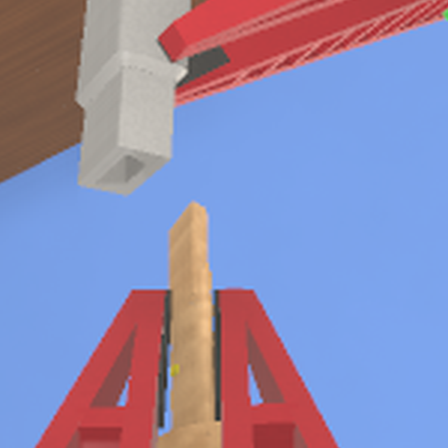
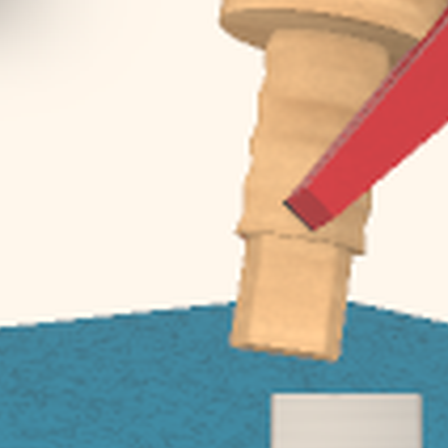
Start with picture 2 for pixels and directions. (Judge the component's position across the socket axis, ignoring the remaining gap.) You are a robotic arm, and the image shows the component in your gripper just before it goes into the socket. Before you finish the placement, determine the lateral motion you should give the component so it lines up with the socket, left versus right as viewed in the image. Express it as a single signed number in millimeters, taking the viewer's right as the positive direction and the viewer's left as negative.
+6.2 mm
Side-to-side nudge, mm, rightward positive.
6.2 mm
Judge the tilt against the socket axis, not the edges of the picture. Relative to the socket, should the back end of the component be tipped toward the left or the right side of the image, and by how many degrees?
Toward the left side, 8 degrees
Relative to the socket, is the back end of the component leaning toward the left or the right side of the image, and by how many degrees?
Toward the right side, 8 degrees
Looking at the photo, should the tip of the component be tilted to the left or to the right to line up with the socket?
To the right.
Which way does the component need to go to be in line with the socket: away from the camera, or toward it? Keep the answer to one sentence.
It needs to go away from the camera.
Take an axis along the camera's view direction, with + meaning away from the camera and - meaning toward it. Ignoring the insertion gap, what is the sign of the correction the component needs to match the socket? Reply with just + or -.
+
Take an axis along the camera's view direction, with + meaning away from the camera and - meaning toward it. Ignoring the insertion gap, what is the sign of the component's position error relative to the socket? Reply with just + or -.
-
